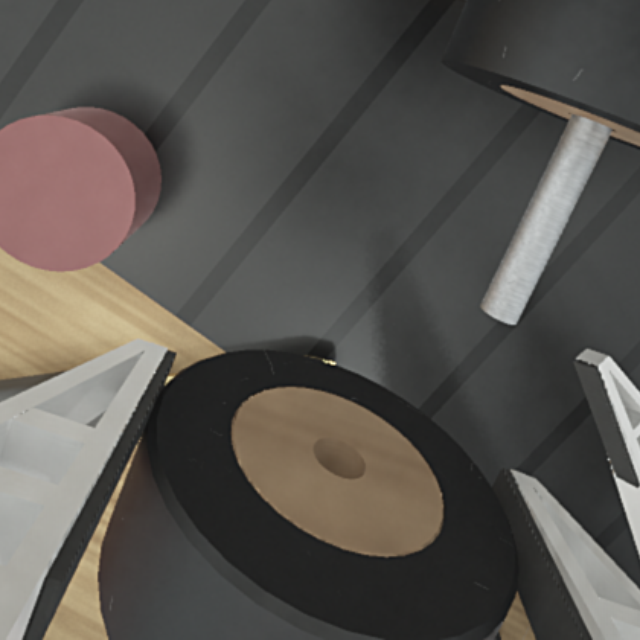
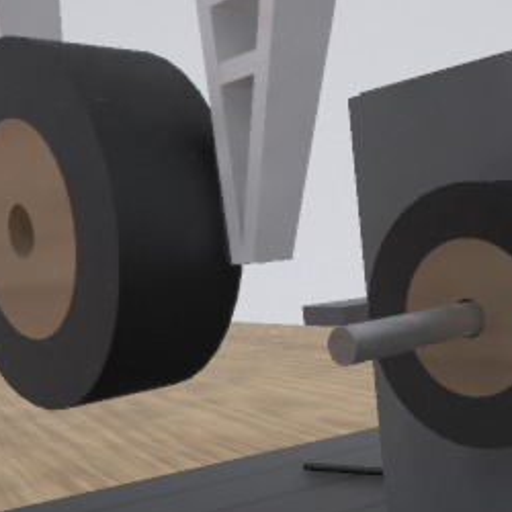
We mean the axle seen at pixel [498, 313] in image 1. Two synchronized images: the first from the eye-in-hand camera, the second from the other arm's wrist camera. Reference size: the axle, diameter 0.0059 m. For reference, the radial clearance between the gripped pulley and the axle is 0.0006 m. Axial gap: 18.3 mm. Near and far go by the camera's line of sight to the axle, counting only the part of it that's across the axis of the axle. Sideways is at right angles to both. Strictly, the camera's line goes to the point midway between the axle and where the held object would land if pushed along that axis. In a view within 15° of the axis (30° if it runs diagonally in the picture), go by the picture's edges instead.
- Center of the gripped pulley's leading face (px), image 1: [339, 457]
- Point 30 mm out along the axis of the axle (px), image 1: [420, 472]
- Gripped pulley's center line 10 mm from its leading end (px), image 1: [310, 522]
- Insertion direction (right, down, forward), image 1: [0.38, -0.91, -0.18]
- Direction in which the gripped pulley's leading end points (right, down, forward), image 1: [0.38, -0.91, -0.18]
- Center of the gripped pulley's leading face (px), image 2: [143, 225]
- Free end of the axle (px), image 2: [341, 346]
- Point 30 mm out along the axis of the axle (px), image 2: [171, 385]
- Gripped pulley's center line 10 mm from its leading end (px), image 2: [80, 228]
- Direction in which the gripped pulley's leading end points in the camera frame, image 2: [0.69, -0.17, 0.70]
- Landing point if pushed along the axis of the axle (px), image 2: [241, 219]
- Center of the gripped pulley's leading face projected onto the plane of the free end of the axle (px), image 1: [398, 329]

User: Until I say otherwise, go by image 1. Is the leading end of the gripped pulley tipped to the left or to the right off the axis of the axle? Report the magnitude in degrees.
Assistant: 0°

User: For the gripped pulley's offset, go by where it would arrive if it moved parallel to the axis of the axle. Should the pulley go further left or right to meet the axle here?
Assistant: right

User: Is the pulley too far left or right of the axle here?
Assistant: left

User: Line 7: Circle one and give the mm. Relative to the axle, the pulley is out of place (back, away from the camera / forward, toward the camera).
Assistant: Forward, toward the camera, 26.4 mm

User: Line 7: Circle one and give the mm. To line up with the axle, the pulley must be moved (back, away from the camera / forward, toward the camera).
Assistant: Back, away from the camera, 26.4 mm
